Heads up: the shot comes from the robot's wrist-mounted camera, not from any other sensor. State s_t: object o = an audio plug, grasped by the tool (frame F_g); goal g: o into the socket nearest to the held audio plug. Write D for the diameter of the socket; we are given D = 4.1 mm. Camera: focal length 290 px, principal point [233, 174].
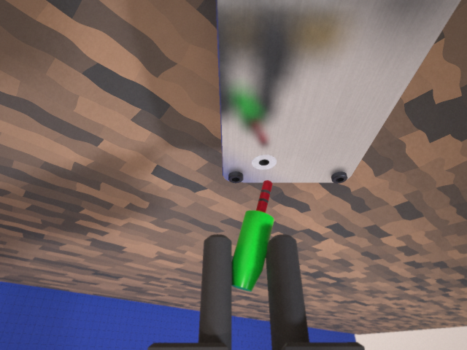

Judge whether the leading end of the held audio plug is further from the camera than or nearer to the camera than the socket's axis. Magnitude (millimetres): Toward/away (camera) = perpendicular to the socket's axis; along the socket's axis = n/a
further, 0.1 mm
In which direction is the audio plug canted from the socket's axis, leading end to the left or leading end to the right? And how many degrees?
right, 17°
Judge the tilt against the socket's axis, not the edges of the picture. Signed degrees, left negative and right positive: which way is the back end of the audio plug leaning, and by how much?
-17°
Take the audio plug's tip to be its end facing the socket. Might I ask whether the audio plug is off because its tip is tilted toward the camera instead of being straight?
Yes
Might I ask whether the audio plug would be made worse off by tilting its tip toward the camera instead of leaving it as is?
Yes
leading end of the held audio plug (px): [268, 181]
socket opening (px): [264, 162]
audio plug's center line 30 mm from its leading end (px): [248, 261]
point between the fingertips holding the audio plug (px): [249, 243]
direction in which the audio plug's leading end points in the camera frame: [0.27, -0.86, 0.44]
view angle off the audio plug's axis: 63°
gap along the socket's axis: 8.9 mm
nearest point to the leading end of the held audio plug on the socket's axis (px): [265, 181]
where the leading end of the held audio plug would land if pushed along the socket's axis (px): [266, 162]
